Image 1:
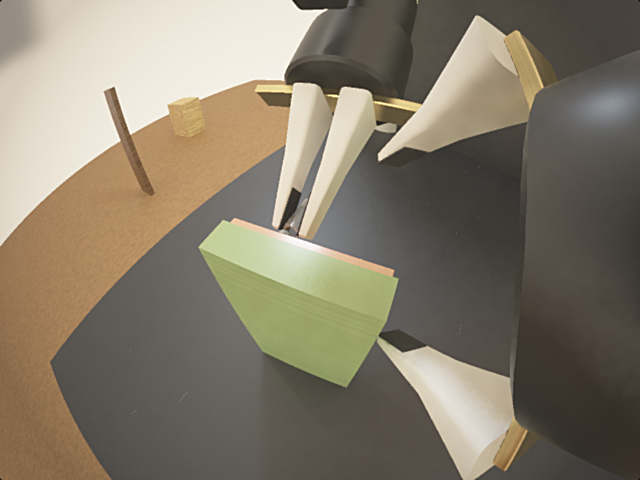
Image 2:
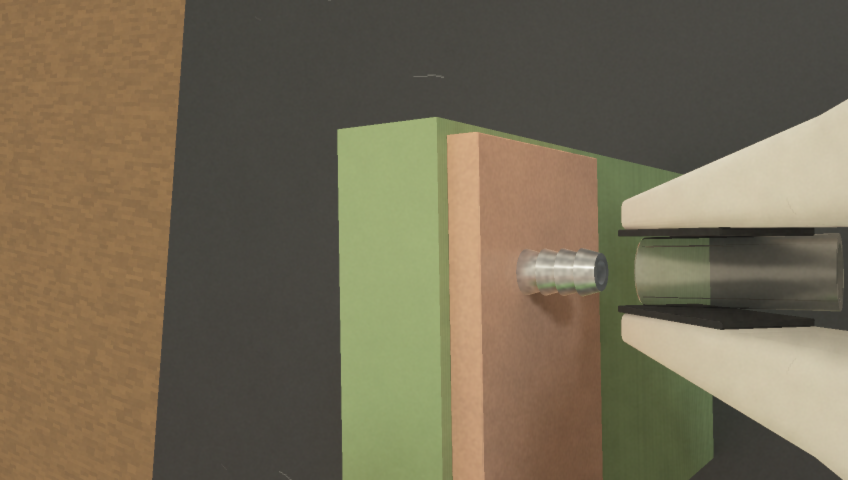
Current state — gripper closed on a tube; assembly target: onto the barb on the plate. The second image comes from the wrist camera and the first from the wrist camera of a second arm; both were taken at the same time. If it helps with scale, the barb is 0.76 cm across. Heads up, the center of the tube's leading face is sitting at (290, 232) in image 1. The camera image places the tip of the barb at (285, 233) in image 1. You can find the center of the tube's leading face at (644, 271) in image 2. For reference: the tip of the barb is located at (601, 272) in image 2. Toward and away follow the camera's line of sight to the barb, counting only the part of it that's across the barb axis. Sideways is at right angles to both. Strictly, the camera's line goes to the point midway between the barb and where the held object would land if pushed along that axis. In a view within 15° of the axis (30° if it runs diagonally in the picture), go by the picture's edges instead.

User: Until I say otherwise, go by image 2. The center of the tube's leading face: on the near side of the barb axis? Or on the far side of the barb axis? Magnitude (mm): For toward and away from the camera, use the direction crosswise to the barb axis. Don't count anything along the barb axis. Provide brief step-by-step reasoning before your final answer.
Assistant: Image 2: leading end at (644, 271), barb at (601, 272)
Image 1: leading end at (290, 232), barb at (285, 233)
Let g be the gap along the axis, d the offset away from image 2's camera, and s the offset downward in image 2
s ≈ -0.1 mm
In image 2 it looks 6.5 mm out along the axis: 0.93 g + 0.37 d = 6.5
In image 1 it looks 2.5 mm out along the axis: 0.82 g - 0.49 d + 0.3 s = 2.5
Solving: g = 5.4 mm, d = 3.9 mm
Final answer: 3.9 mm to the far side
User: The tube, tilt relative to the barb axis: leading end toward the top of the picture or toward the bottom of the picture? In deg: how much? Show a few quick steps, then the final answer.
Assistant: Leading end at (644, 271)
20 mm back along its center line: (784, 272)
If it were straight, that would be at (784, 272)
The difference has a component of 0.1 px toward the bottom of the picture
At about 7.09 px/mm, that's 0.1 / 7.09 = 0.0 mm
Its back end leans asin(0.0 / 20) = 0° that way
Final answer: 0°
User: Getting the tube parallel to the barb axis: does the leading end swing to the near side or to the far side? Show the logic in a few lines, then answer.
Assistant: Leading end at (644, 271)
20 mm back along its center line: (784, 272)
If it were straight, that would be at (784, 272)
The difference has a component of 0.7 px to the far side
At about 1.31 px/mm, that's 0.7 / 1.31 = 0.5 mm
Its back end leans asin(0.5 / 20) = 1° that way, so its leading end points to the near side
Final answer: far side
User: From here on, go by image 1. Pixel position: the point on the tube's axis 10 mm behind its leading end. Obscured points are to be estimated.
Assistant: (298, 221)
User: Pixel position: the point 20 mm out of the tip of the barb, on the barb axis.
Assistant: (301, 211)
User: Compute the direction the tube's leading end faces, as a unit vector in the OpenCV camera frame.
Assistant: [-0.40, 0.66, -0.64]
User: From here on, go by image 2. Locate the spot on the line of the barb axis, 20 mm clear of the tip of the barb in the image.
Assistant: (736, 272)
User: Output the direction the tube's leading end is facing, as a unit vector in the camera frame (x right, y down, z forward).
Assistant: [-0.84, 0.02, 0.54]
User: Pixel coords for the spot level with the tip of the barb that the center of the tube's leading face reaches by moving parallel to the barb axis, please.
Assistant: (610, 271)
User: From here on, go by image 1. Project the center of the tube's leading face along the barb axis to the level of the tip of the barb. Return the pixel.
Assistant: (286, 238)
